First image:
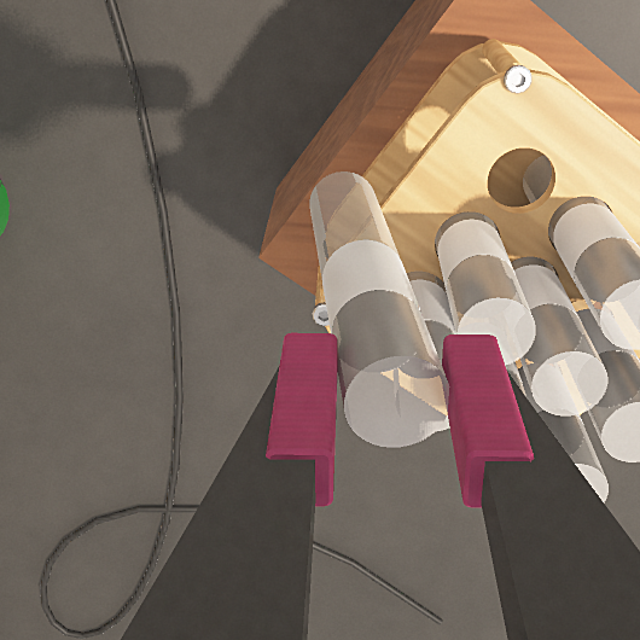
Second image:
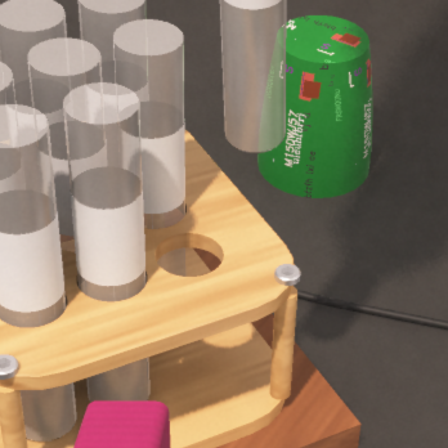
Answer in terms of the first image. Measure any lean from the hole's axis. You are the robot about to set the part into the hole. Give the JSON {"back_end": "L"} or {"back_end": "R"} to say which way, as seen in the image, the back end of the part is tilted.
{"back_end": "R"}

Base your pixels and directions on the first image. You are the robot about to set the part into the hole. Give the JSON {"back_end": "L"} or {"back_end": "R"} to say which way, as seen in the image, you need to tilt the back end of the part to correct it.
{"back_end": "L"}

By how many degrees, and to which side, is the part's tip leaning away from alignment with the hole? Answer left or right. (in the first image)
6 degrees, left

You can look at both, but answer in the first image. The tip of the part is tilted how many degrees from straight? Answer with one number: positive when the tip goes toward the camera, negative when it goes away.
+2°

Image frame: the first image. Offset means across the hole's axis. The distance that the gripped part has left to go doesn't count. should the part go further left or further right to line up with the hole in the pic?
further right
